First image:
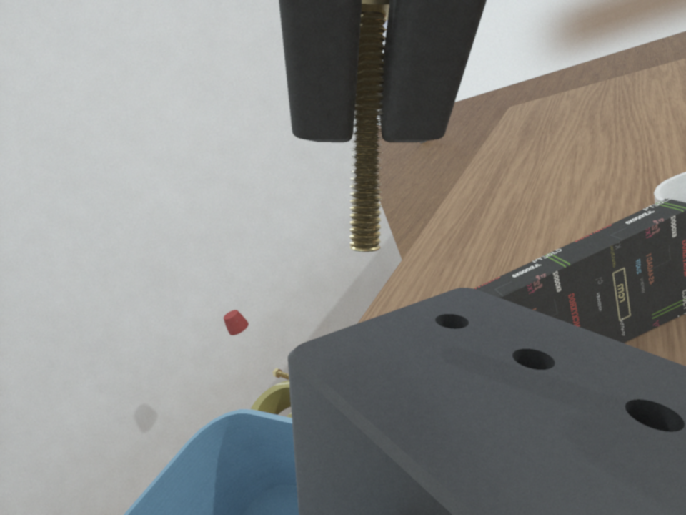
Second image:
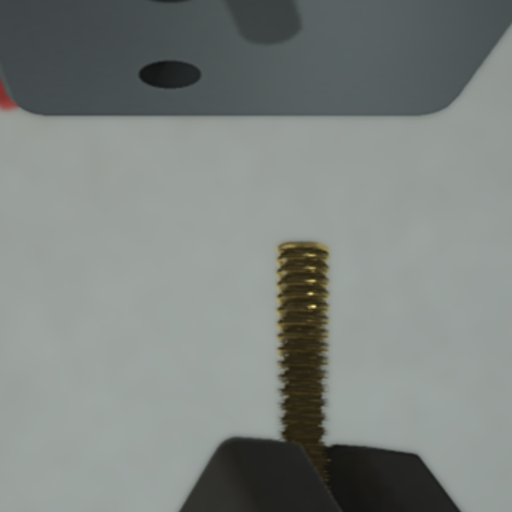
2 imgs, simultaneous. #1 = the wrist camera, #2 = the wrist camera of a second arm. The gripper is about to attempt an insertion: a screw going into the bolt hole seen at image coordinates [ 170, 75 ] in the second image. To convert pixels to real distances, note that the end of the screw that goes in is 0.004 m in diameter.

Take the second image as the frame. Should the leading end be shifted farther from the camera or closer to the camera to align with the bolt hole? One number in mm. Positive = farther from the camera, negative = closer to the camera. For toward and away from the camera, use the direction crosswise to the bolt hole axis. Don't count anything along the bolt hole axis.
-7.4
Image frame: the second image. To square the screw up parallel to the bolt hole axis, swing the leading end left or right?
left
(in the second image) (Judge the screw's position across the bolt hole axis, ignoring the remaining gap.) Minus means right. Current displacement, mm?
-8.9 mm
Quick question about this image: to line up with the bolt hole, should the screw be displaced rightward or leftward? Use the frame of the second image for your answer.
It should be displaced leftward.
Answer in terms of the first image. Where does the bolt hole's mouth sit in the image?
[451, 321]
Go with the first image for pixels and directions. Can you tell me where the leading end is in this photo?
[365, 248]
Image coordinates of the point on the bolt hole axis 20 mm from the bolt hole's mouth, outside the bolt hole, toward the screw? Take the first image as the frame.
[462, 168]
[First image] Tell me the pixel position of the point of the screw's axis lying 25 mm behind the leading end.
[368, 28]
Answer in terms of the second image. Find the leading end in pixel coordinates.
[302, 246]
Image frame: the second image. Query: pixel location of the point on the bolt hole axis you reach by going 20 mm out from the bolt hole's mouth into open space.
[169, 377]
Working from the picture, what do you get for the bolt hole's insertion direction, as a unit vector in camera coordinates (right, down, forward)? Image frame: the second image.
[0.00, -0.91, 0.42]
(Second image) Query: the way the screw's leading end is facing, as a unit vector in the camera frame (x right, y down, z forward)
[0.06, -0.92, 0.38]
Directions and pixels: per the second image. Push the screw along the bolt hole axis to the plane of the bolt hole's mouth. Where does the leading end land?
[293, 113]
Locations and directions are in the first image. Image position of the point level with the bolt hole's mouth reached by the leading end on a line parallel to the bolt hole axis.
[365, 323]
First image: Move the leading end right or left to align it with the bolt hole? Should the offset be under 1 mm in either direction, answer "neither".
right
